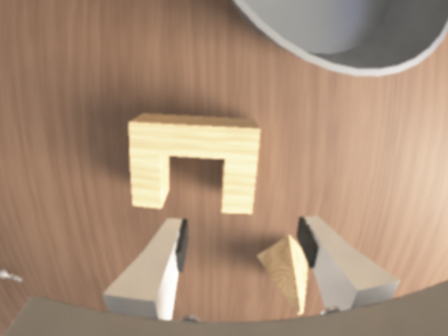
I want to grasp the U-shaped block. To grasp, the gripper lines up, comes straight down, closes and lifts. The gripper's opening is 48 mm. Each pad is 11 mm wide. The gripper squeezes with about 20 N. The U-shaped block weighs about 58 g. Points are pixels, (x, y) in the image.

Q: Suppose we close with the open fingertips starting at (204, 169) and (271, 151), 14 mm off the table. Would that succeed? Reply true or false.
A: true
